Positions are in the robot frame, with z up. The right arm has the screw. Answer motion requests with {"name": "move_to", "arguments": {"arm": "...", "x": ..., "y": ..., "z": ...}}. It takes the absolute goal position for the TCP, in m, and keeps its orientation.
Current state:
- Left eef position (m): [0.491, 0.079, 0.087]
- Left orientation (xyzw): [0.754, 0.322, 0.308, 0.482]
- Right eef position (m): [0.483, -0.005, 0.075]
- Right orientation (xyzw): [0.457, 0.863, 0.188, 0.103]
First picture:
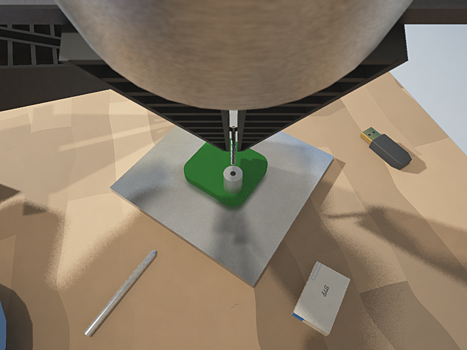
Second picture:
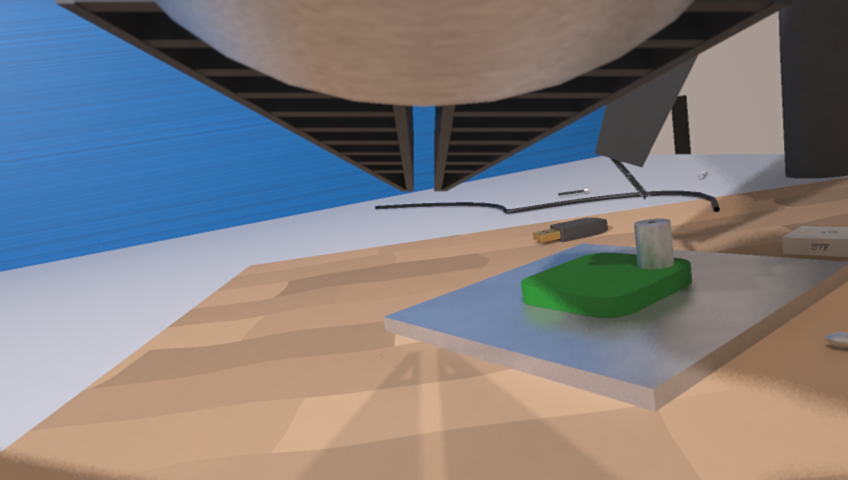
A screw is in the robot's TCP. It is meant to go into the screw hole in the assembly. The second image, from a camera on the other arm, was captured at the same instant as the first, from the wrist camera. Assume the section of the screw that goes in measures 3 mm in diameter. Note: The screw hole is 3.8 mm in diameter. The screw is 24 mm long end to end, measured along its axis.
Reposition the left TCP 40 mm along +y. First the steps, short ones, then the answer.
Now at [0.491, 0.079, 0.087]
Move by [0.000, 0.040, 0.000]
x: 0.491 + 0.000 = 0.491
y: 0.079 + 0.040 = 0.119
z: 0.087 + 0.000 = 0.087
Final answer: {"name": "move_to", "arguments": {"arm": "left", "x": 0.491, "y": 0.119, "z": 0.087}}

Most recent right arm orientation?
[0.457, 0.863, 0.188, 0.103]
